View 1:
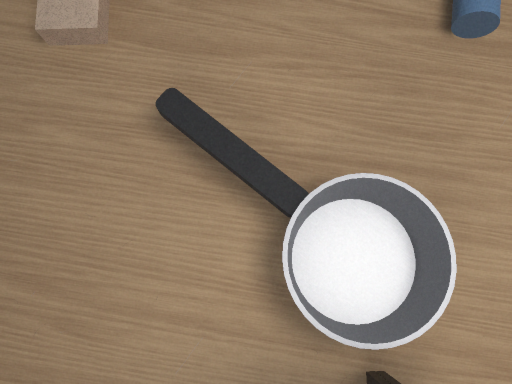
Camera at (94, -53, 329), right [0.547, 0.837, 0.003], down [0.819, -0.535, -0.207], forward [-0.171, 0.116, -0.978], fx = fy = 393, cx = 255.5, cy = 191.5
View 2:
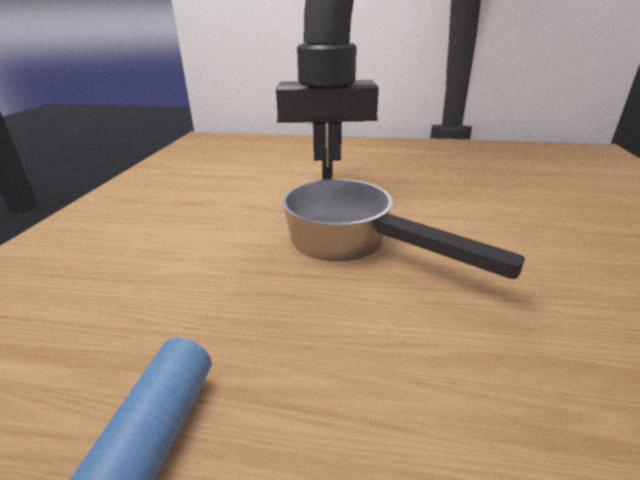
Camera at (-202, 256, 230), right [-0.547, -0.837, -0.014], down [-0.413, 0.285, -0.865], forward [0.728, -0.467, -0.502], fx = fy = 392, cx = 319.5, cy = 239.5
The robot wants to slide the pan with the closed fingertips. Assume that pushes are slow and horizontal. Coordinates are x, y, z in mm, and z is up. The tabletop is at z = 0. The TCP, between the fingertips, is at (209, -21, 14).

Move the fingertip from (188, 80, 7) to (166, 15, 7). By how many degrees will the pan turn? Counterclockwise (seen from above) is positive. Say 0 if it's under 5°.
-26
